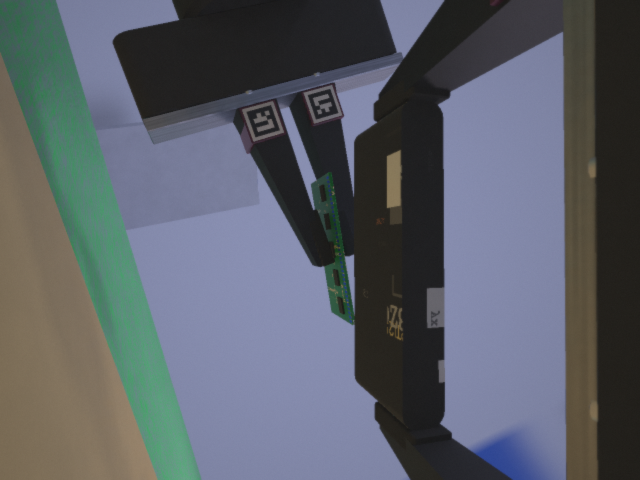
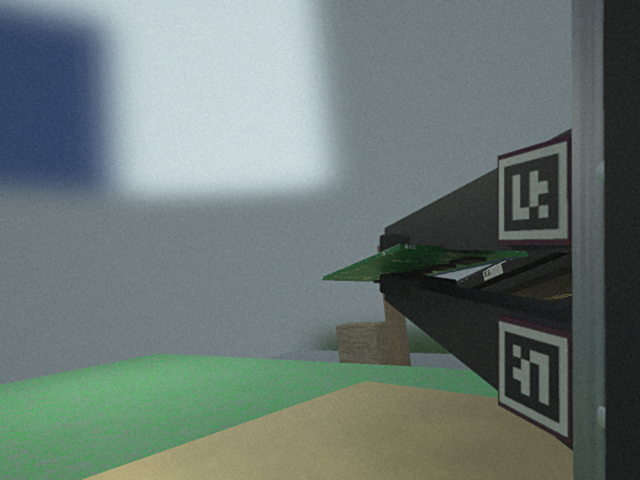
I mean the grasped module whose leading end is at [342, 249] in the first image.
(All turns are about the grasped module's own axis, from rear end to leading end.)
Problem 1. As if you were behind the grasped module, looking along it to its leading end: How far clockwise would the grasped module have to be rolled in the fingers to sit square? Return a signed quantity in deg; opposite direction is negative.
11
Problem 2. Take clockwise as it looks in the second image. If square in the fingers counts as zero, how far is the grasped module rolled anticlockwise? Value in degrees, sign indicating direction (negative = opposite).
11
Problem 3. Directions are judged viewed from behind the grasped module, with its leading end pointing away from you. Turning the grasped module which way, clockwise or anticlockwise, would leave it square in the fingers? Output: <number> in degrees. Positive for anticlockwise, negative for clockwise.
-11
